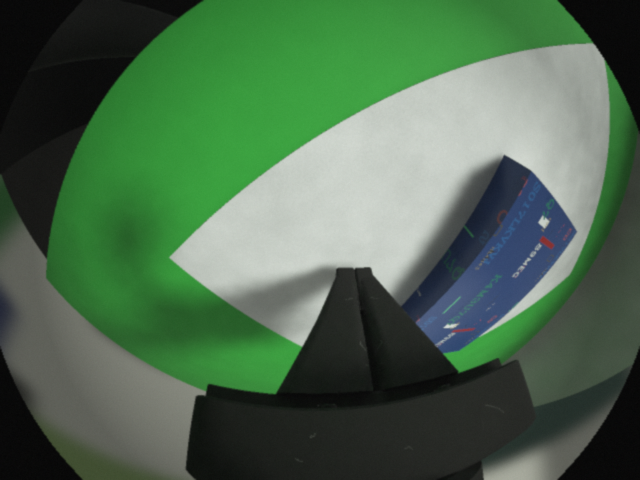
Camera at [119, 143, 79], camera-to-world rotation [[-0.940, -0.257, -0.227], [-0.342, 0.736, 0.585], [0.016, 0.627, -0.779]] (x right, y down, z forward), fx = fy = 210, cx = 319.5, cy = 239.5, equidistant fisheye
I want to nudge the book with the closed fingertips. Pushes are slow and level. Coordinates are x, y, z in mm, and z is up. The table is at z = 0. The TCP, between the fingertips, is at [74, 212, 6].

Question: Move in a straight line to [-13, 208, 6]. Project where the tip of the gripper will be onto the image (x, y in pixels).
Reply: [460, 290]

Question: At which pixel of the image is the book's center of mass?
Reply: [481, 295]

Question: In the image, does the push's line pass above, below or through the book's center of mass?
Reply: Through it

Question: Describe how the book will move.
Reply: It slides along with almost no turn.
